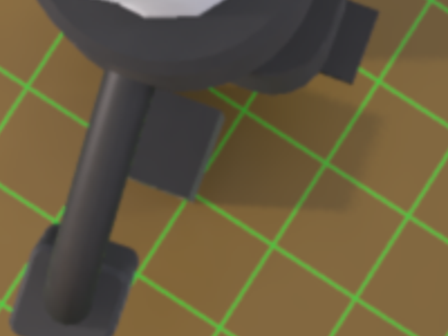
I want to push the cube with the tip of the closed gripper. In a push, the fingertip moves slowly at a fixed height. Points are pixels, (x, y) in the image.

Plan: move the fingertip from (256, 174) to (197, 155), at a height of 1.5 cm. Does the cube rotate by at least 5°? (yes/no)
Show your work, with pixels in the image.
In the image, it goes mostly left.
The center of mass is at (163, 141).
The push's line passes through the center of mass.
Pushing left, through the center of mass, slides it with almost no turn.
Answer: no
